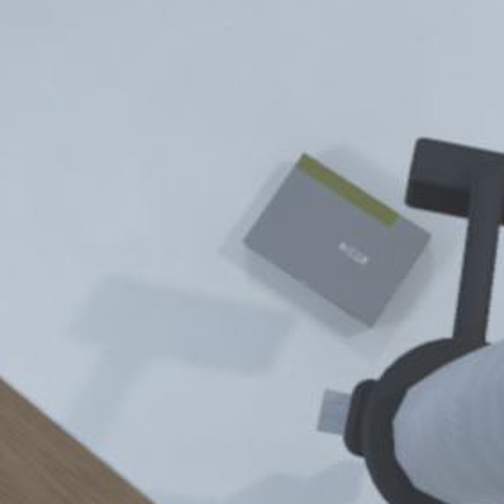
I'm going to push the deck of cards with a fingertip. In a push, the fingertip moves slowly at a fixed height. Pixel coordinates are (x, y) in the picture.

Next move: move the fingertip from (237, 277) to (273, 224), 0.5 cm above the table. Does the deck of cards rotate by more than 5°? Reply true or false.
true
